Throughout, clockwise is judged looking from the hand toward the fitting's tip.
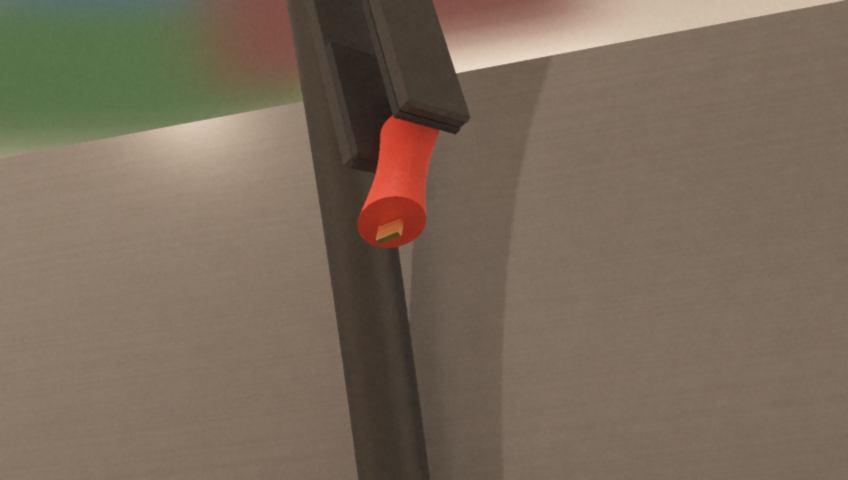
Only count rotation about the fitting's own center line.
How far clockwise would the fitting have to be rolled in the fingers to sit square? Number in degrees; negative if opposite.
23

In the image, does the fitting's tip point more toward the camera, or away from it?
toward
